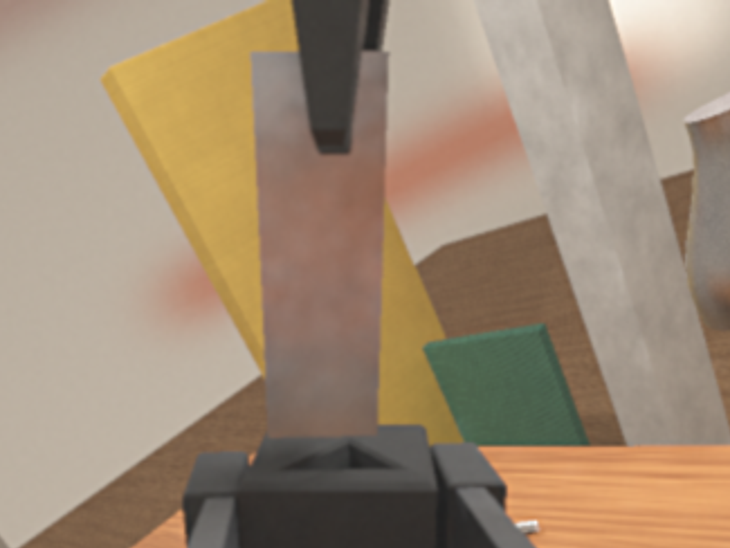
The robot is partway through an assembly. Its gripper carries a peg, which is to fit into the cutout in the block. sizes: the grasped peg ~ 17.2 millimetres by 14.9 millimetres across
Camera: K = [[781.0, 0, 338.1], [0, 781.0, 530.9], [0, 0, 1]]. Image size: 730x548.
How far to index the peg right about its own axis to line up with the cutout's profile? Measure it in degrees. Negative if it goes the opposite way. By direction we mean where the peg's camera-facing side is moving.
-6
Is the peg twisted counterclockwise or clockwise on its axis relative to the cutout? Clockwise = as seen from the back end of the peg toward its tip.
Counterclockwise
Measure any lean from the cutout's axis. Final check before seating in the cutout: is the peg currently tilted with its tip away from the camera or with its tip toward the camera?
It is tilted with its tip 7° away from the camera.
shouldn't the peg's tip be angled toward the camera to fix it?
yes
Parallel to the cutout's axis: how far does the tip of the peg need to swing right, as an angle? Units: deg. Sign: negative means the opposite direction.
+1
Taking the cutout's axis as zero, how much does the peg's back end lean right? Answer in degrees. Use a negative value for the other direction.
+1
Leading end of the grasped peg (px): [321, 424]
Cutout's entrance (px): [345, 458]
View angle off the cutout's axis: 72°
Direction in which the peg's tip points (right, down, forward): [0.00, 0.87, 0.50]
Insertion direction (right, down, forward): [0.02, 0.92, 0.39]
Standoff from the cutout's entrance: 0.58 cm
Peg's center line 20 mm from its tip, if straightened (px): [317, 296]
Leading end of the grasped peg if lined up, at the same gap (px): [344, 424]
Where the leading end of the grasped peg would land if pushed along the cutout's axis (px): [322, 458]
